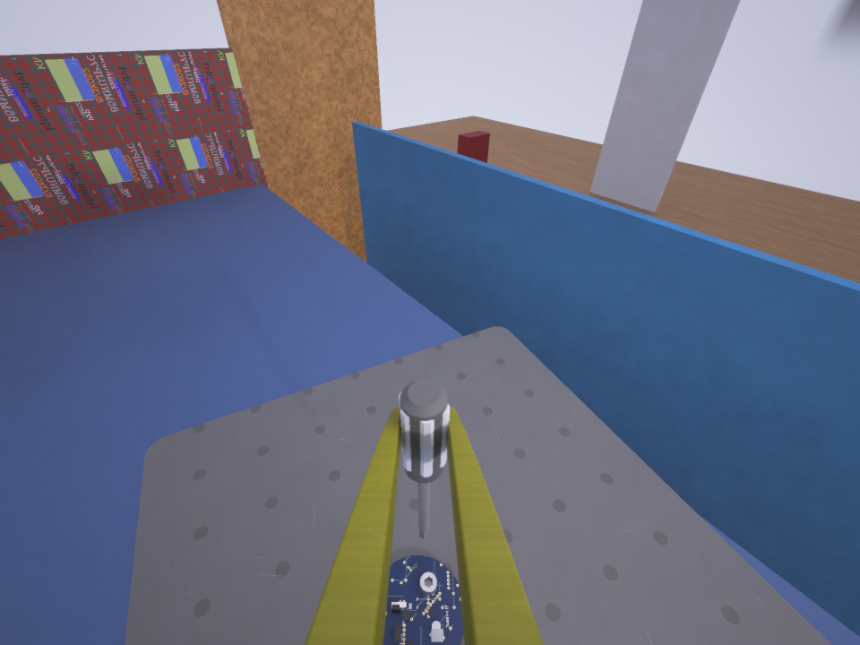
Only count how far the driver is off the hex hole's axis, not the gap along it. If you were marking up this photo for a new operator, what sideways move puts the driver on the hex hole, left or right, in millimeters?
Right, 3.3 mm
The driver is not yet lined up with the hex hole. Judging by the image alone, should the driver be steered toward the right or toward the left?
Toward the right
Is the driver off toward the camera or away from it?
toward
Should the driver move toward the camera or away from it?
away
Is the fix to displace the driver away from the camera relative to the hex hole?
Yes
